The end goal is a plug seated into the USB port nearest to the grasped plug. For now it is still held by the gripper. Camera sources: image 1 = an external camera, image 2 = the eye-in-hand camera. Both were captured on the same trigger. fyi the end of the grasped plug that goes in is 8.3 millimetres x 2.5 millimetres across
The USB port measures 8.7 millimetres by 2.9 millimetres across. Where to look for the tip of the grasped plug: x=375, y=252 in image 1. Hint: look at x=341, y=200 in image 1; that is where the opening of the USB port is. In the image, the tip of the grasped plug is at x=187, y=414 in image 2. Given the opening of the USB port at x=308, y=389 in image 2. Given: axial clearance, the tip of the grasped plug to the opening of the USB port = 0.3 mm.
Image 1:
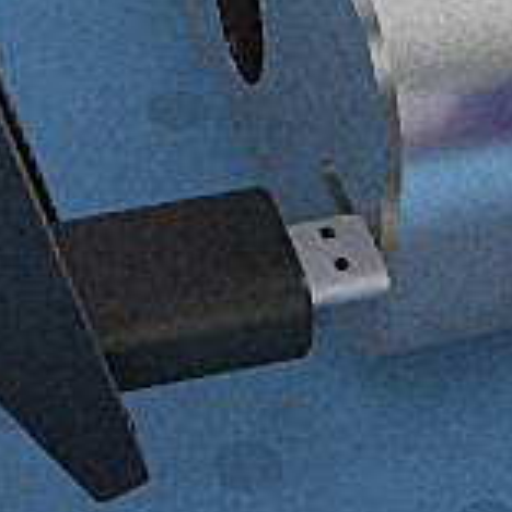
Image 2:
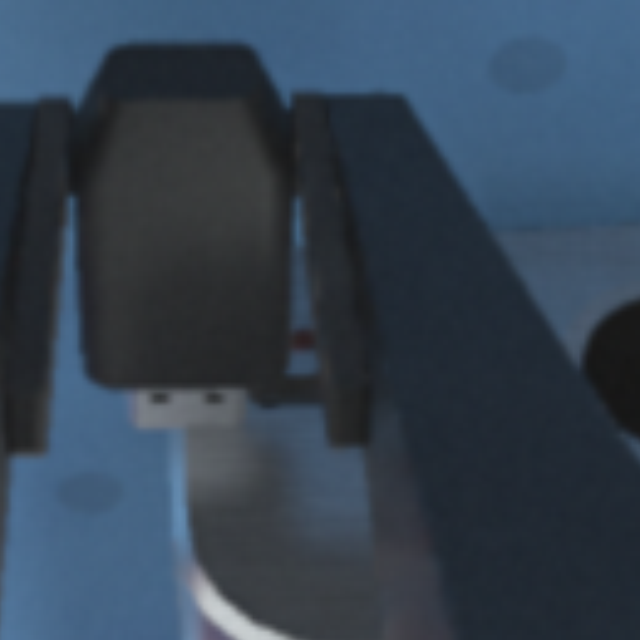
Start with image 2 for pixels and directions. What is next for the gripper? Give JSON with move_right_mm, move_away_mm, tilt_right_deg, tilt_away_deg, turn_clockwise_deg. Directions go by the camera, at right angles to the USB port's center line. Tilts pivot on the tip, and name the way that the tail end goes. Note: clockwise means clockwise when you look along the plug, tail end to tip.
{"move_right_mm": 8.5, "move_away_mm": 1.9, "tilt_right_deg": -2, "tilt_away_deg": 0, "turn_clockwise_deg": 0}
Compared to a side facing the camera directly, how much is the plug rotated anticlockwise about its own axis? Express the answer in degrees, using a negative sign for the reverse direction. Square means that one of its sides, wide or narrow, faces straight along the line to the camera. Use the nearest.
0
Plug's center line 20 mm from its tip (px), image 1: x=121, y=300
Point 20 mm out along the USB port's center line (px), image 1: x=96, y=249
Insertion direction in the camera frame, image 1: [0.95, -0.15, 0.26]
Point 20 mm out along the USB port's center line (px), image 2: x=302, y=194
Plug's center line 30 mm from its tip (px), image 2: x=181, y=106
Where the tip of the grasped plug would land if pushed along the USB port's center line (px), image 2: x=187, y=417
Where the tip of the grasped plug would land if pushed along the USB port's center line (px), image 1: x=379, y=252
